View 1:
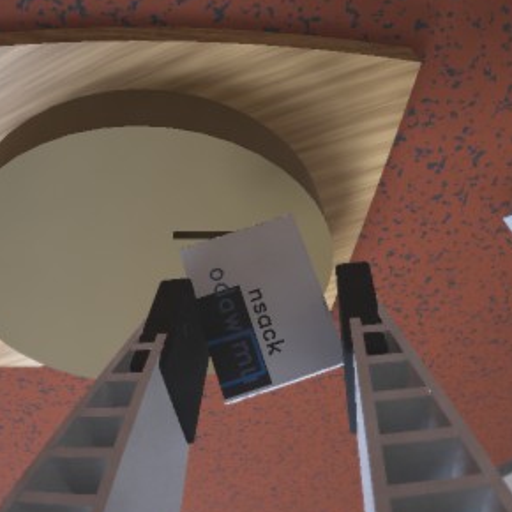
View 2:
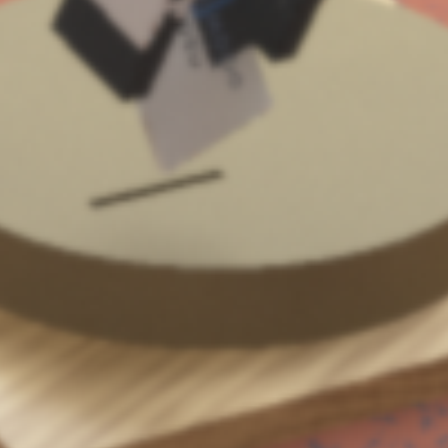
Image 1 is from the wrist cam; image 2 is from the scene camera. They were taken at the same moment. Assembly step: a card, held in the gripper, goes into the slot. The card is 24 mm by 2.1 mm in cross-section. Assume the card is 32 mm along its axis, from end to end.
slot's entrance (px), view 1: [222, 235]
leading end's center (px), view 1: [236, 232]
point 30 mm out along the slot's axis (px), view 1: [234, 334]
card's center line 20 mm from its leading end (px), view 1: [267, 324]
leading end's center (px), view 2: [217, 140]
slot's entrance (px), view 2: [157, 188]
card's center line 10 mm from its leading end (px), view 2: [198, 83]
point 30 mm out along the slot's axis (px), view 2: [161, 26]
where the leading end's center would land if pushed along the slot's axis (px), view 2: [214, 241]
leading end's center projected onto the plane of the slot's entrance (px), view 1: [228, 174]
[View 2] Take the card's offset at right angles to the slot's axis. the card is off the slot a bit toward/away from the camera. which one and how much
toward, 17.2 mm
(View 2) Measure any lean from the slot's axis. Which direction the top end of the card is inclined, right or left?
It is inclined to the left.
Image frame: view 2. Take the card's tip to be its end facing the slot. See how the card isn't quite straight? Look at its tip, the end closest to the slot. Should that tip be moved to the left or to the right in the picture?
Left
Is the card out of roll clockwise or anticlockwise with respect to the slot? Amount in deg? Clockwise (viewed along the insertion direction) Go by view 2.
15° anticlockwise
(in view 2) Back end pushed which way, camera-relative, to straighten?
Toward the camera.
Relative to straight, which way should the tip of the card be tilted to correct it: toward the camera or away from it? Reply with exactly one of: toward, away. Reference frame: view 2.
away
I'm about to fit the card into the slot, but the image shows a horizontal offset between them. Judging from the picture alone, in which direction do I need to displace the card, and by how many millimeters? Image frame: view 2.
Left, 9.6 mm.
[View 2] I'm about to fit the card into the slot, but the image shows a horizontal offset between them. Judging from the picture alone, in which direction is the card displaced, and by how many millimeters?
Right, 9.6 mm.
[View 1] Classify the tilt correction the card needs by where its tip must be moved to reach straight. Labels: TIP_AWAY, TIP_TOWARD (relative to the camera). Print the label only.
TIP_AWAY
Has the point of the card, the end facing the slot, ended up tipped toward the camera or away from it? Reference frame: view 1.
Toward the camera
